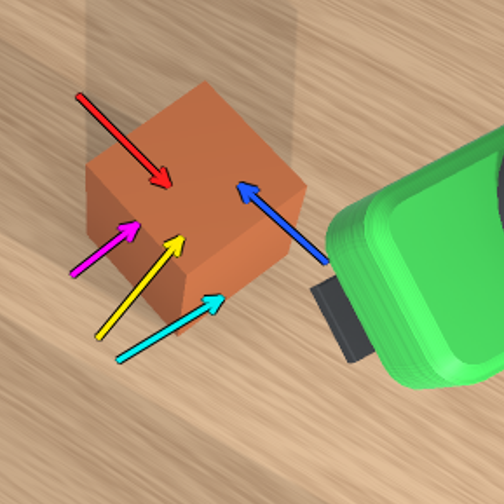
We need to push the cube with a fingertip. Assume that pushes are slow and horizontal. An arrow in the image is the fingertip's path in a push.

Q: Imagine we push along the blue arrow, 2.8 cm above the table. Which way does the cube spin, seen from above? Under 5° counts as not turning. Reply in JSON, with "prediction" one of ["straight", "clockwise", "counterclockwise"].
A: {"prediction": "counterclockwise"}
